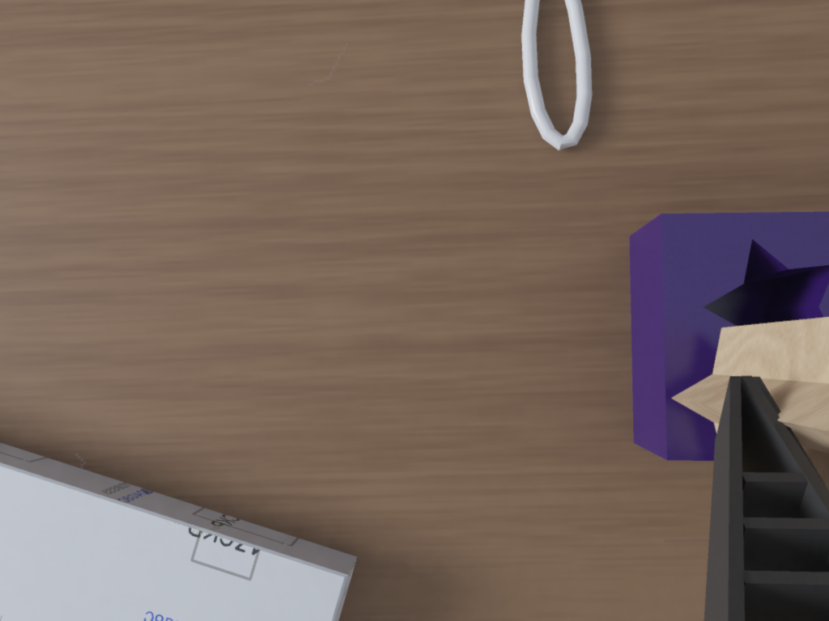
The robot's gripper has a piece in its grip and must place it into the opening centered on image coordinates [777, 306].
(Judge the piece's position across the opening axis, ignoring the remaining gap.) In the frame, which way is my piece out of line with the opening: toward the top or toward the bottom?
bottom

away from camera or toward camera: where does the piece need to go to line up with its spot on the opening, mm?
away from camera, 10 mm

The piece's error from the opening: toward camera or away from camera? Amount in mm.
Toward camera, 10 mm.

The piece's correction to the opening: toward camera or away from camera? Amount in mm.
Away from camera, 10 mm.
